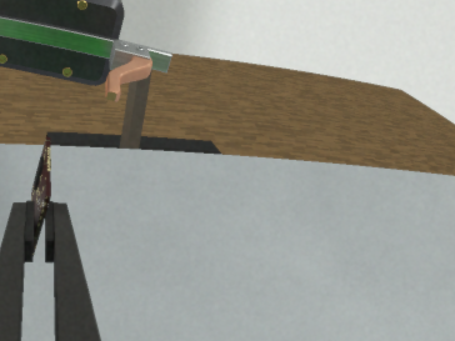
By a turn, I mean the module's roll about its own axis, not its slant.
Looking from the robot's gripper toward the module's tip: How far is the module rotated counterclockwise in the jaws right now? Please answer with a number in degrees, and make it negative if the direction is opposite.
-13.1
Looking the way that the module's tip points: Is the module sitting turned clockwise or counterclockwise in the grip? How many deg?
13.1° clockwise
